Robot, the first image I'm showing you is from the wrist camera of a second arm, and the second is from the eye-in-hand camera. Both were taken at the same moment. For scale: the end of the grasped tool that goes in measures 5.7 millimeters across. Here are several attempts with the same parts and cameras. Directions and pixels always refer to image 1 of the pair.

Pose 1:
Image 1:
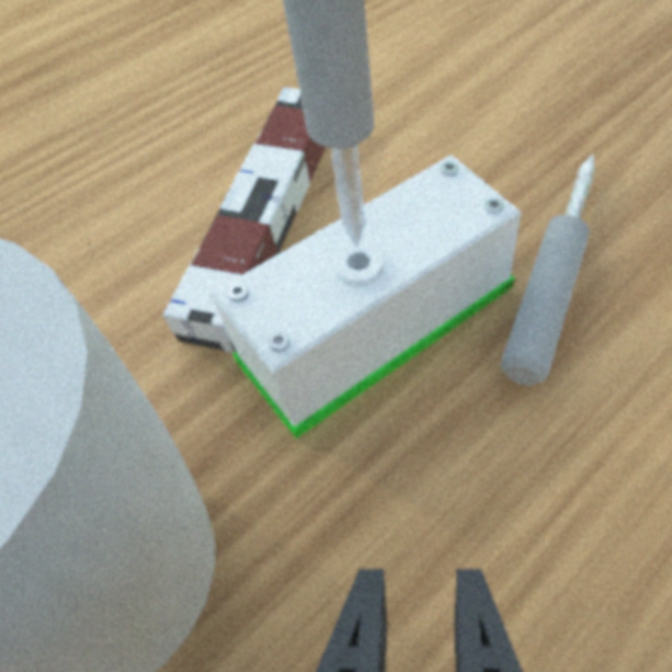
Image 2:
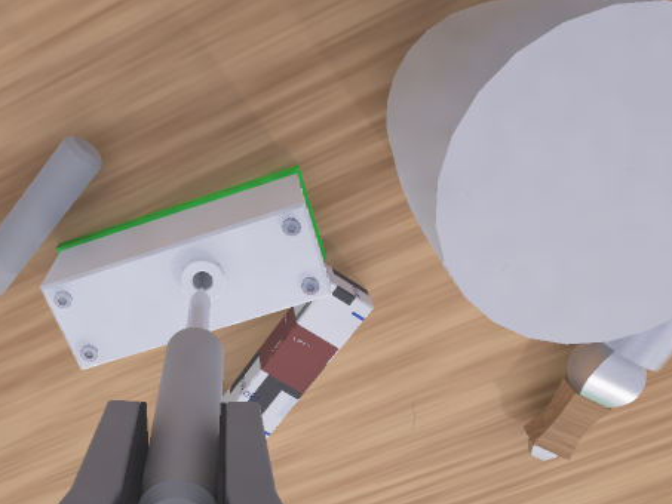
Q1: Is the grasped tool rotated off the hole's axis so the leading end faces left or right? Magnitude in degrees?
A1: 0°
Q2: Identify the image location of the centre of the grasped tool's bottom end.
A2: [356, 246]
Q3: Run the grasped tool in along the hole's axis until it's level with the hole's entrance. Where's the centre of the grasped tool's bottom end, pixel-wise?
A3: [358, 260]

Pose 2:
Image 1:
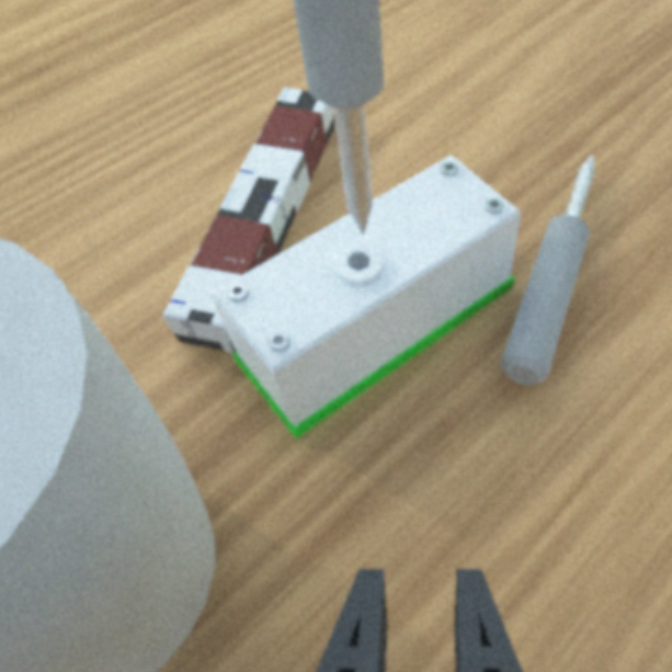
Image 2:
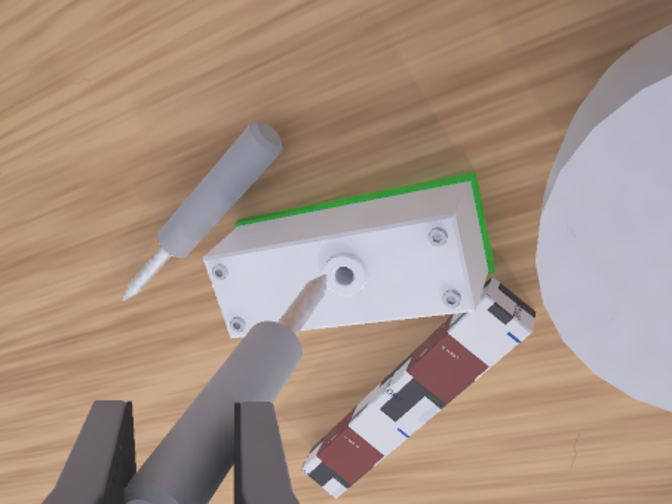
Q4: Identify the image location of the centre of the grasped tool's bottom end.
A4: [362, 233]
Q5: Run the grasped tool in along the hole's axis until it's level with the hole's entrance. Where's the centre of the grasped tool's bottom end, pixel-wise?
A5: [369, 287]

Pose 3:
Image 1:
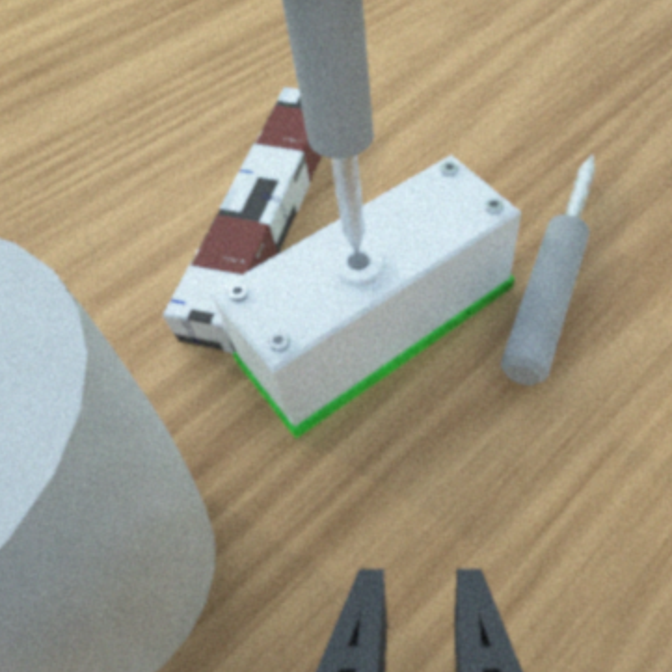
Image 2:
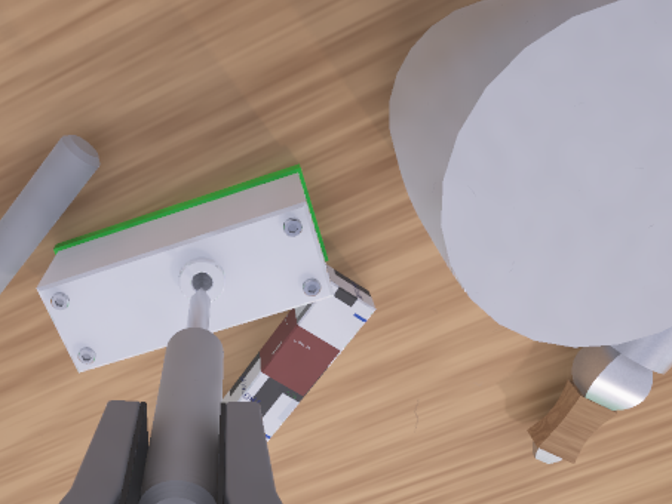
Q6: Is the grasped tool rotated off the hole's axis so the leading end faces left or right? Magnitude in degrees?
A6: 0°
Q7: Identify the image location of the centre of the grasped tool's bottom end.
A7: [356, 252]
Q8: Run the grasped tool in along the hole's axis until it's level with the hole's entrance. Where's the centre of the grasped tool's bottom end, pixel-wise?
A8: [357, 257]

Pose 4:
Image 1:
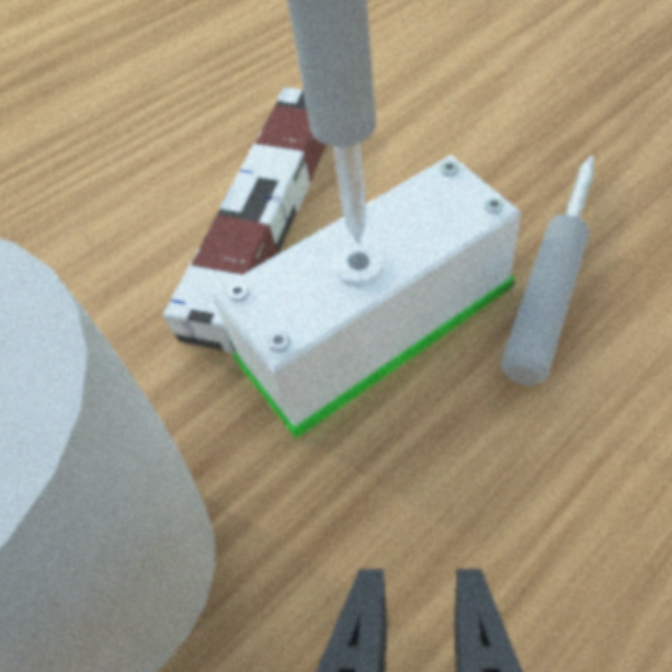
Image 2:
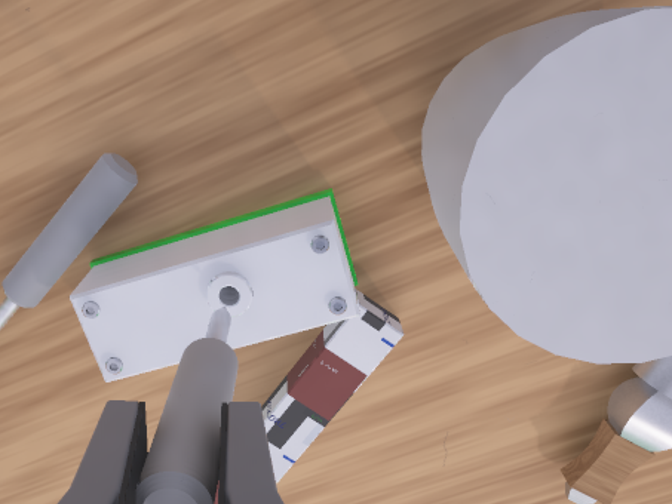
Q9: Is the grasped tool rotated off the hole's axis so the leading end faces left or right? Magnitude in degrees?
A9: 0°
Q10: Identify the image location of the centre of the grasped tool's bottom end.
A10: [358, 243]
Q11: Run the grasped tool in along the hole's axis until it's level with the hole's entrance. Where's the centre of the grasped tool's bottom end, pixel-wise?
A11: [360, 253]
